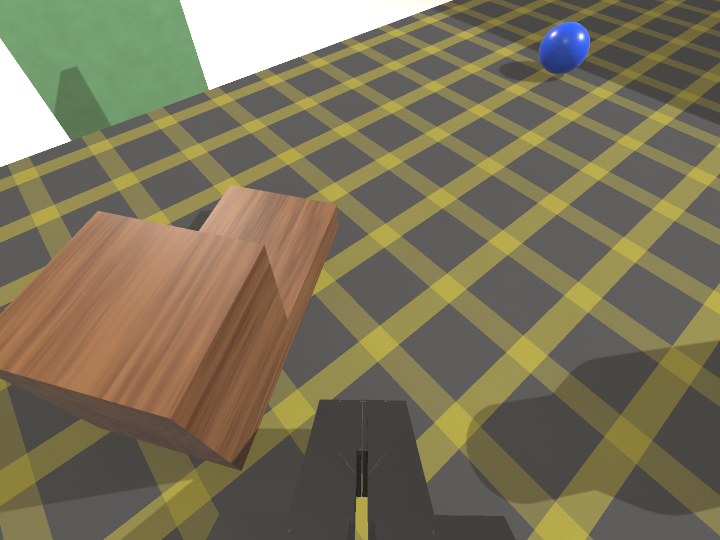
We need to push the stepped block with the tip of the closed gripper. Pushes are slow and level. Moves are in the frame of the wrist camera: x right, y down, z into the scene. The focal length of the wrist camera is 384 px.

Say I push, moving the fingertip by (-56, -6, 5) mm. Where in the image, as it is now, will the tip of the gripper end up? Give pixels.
(190, 392)

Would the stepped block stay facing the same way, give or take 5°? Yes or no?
No
